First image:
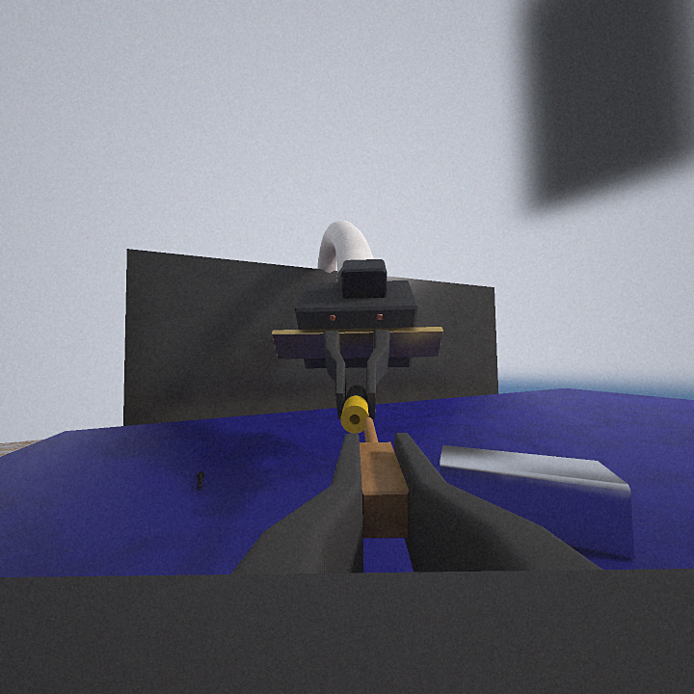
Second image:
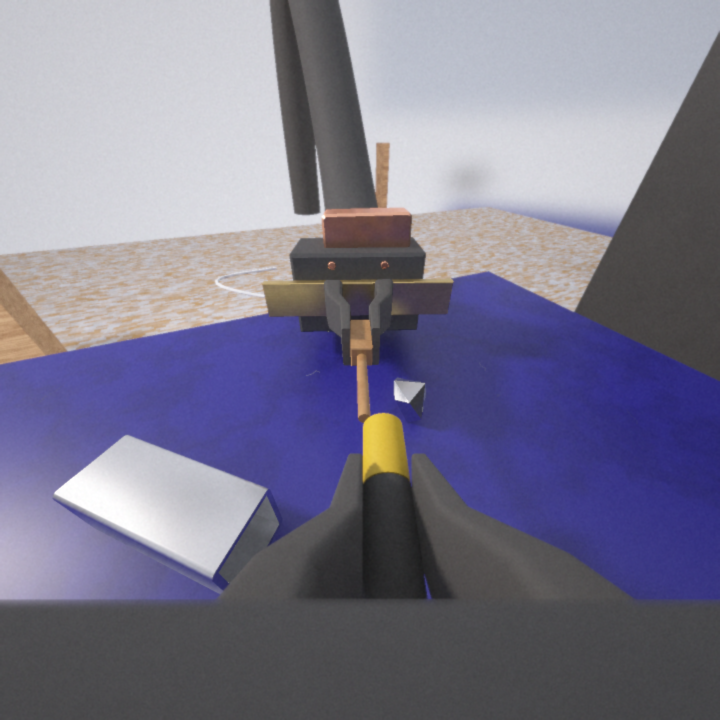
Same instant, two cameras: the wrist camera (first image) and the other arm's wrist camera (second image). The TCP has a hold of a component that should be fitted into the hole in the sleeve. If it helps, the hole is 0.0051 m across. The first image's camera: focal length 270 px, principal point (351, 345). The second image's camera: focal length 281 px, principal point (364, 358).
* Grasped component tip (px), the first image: (368, 422)
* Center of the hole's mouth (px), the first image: (354, 419)
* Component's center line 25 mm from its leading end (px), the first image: (371, 442)
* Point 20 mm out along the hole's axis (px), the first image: (353, 434)
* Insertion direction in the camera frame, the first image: [0.04, -0.03, 1.00]
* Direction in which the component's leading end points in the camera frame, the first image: [0.01, -0.01, 1.00]
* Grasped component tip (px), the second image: (364, 418)
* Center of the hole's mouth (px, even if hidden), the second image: (382, 427)
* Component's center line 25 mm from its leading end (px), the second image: (362, 375)
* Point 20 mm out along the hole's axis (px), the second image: (380, 389)
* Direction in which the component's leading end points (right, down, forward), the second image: [0.03, 0.57, -0.82]
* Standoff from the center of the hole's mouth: 4 mm
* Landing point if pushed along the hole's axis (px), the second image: (364, 427)
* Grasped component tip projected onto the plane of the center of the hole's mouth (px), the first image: (368, 419)
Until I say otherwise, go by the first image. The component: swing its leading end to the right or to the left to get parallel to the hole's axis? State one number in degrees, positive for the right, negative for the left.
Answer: +2
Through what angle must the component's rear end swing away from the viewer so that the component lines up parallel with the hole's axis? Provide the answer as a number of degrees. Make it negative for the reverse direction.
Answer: +1
